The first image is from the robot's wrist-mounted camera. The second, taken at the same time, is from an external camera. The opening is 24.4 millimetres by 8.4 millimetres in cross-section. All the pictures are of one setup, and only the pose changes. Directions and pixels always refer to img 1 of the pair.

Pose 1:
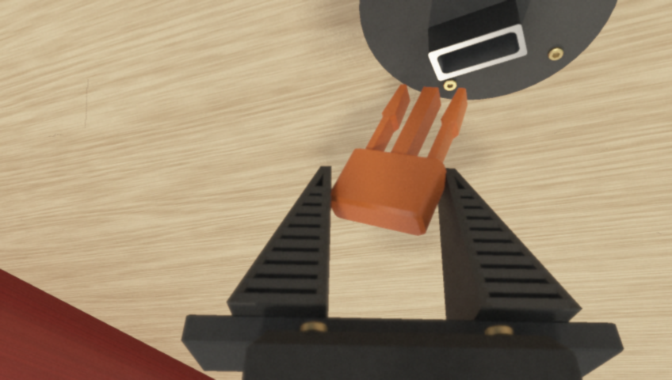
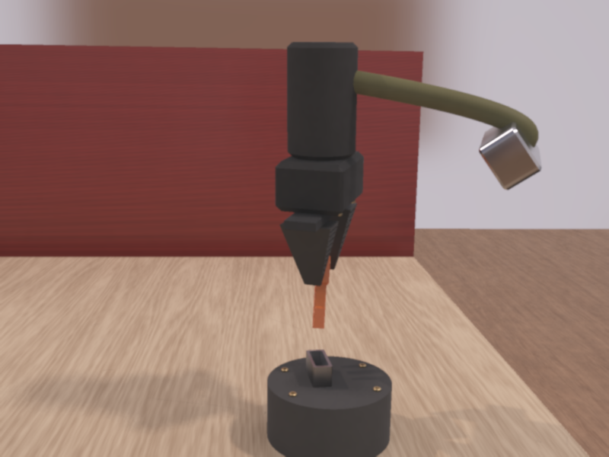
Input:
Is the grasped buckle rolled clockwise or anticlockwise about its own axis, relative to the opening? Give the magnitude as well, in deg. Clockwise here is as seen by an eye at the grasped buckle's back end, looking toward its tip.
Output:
Clockwise, 9°

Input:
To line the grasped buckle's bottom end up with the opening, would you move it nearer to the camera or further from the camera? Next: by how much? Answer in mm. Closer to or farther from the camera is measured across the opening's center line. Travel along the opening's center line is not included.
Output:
Nearer, 1.0 mm

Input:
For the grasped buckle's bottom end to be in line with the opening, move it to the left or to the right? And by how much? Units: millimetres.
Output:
Right, 14.1 mm
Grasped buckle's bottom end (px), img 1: [433, 94]
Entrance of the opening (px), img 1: [477, 54]
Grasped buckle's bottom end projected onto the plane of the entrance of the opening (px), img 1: [431, 63]

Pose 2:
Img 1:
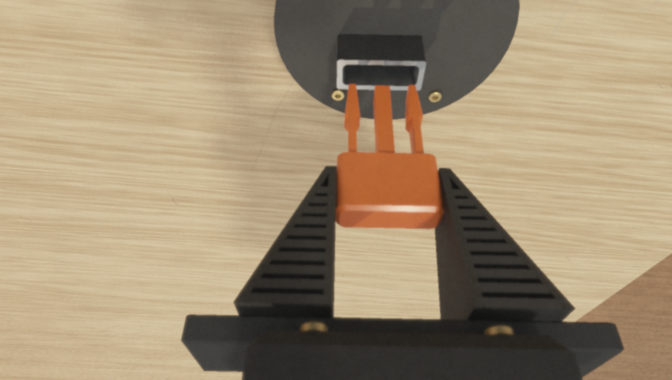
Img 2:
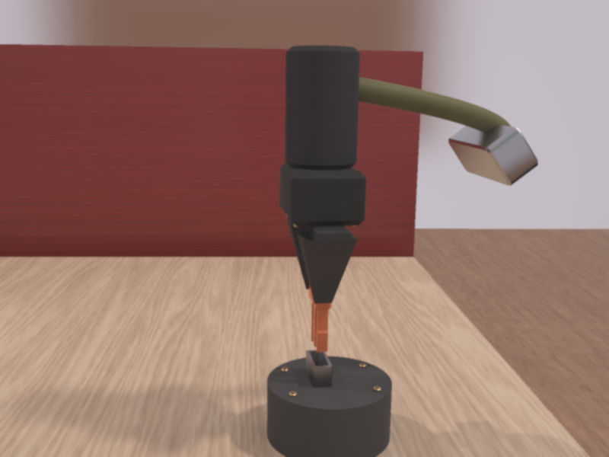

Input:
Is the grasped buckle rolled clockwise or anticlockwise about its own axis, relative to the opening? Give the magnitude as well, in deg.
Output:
0°

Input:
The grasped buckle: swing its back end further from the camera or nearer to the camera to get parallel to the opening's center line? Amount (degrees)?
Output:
0°

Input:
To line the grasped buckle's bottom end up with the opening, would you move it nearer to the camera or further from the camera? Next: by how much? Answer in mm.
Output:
0.0 mm

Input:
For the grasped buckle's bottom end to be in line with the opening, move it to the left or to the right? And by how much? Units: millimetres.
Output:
0.0 mm
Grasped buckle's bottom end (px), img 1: [381, 93]
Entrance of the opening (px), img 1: [380, 75]
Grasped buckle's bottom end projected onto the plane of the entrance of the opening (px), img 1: [380, 75]

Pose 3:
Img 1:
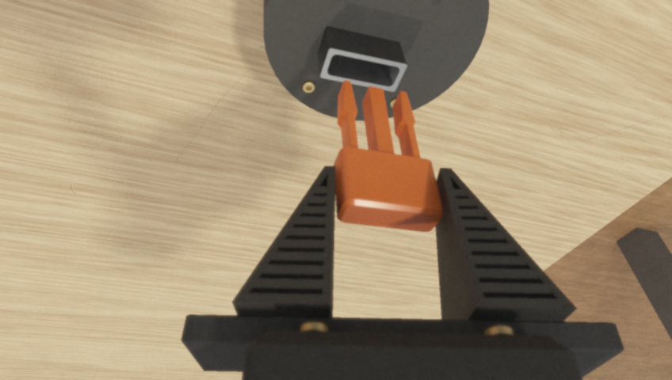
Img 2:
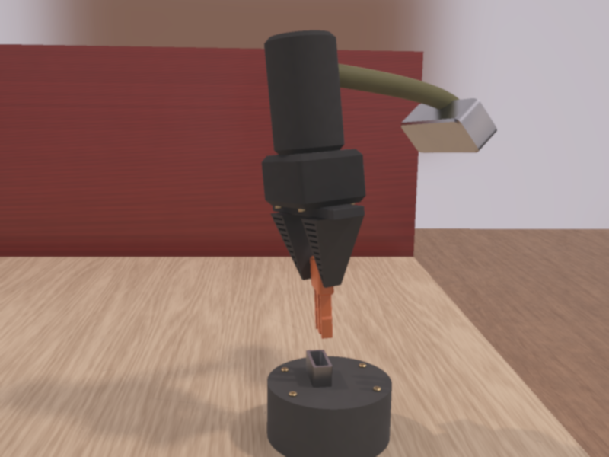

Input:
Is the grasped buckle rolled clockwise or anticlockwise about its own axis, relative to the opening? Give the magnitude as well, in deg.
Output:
Anticlockwise, 1°

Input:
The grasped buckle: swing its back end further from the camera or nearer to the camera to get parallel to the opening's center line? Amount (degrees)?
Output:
Nearer, 2°

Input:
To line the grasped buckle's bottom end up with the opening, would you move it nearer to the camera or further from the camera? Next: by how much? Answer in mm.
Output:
Further, 2.9 mm

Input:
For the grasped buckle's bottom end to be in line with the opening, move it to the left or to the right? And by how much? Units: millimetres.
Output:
Left, 1.1 mm
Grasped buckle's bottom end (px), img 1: [372, 94]
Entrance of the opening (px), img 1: [363, 71]
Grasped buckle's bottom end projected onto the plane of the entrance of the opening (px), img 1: [365, 63]
